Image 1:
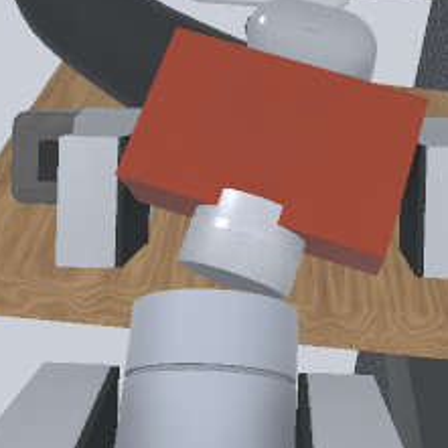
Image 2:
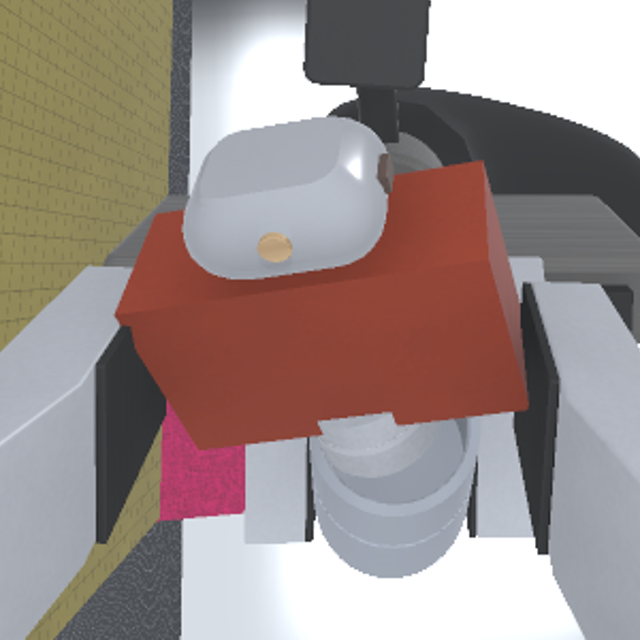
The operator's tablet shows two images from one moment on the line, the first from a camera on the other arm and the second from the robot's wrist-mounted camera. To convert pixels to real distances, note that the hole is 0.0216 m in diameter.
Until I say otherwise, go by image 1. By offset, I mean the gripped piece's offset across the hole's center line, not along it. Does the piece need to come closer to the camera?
Yes.
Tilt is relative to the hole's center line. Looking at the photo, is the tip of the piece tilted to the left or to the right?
To the left.
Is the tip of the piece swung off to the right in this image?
No.
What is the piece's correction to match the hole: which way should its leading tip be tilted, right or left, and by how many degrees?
Right, 15.2 degrees
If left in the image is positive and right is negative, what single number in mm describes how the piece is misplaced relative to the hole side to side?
-2.1 mm
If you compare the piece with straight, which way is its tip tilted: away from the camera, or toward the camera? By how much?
Away from the camera, 8.8 degrees
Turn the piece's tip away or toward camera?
toward
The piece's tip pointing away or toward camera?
away
